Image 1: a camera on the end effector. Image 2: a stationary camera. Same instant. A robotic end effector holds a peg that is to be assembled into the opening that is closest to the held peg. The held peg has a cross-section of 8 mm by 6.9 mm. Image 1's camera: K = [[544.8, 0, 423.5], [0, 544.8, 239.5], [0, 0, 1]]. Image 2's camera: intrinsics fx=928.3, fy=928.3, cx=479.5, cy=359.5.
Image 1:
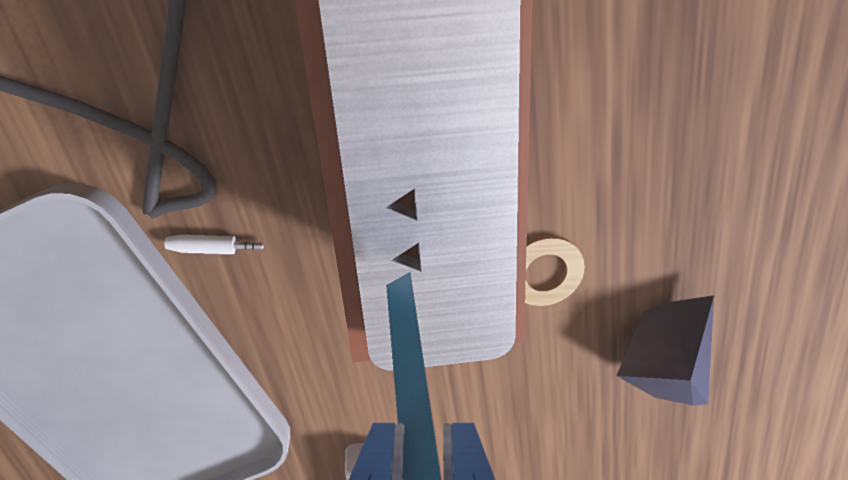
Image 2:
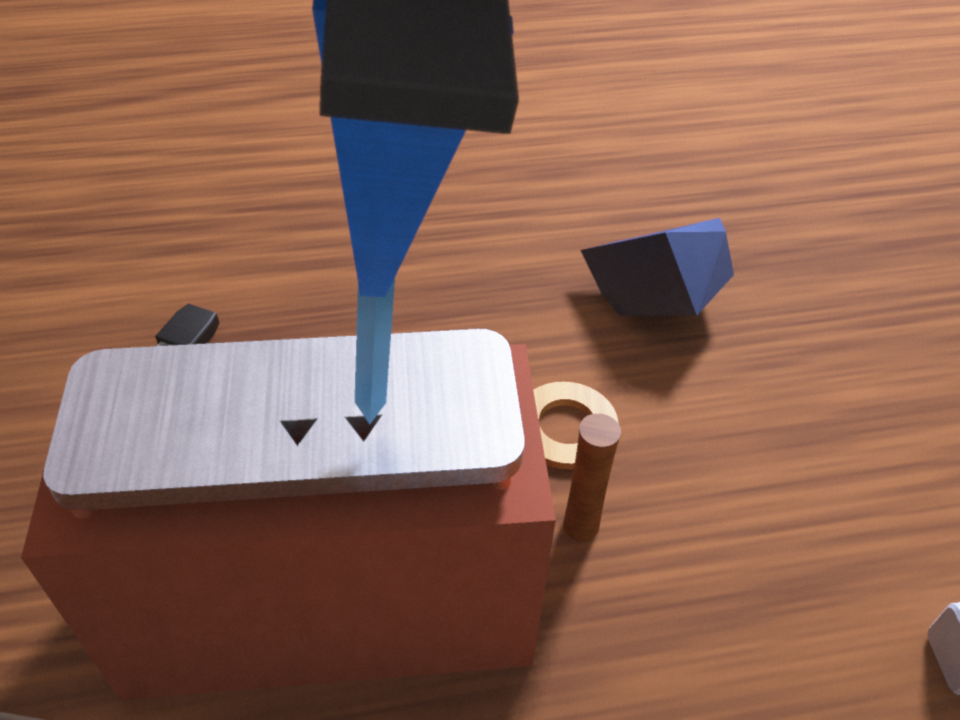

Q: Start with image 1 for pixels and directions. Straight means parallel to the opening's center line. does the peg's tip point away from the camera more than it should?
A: no

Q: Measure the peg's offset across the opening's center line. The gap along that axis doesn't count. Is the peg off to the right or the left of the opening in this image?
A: The left

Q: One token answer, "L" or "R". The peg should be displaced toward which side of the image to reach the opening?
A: R

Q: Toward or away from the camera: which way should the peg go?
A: Toward the camera

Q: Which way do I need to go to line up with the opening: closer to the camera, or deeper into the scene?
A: Closer to the camera.
